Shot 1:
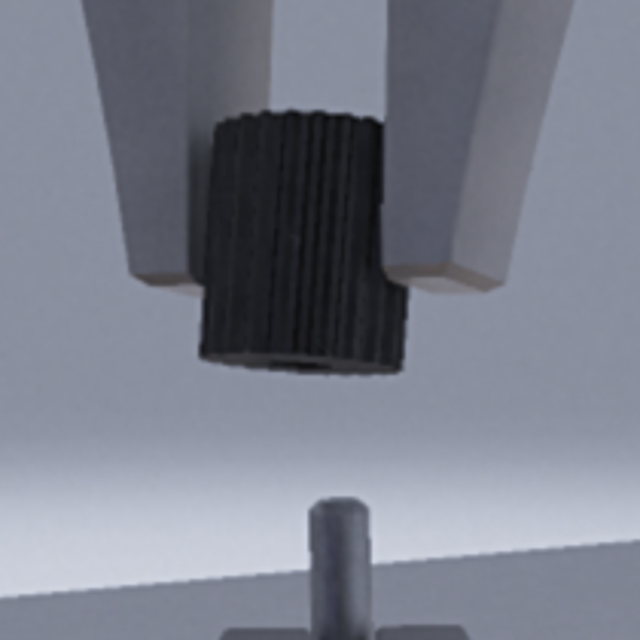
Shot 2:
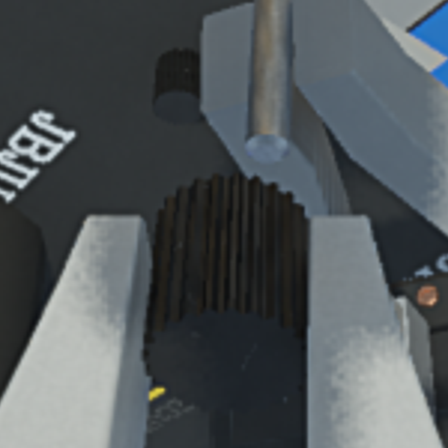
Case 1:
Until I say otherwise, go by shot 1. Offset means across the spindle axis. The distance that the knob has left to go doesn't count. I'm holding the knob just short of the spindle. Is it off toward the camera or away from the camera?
It's off away from the camera.
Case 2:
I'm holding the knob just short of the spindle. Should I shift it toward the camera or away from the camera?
I should shift it toward the camera.
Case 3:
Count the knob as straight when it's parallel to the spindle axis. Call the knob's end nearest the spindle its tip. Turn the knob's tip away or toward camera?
away
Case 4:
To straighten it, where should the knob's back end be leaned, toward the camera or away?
It should be leaned toward the camera.
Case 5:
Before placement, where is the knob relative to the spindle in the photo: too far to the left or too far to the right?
It's too far to the left.
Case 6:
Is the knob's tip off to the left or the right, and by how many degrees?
The left, 6°
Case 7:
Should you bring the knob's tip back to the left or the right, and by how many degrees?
The right, 6°
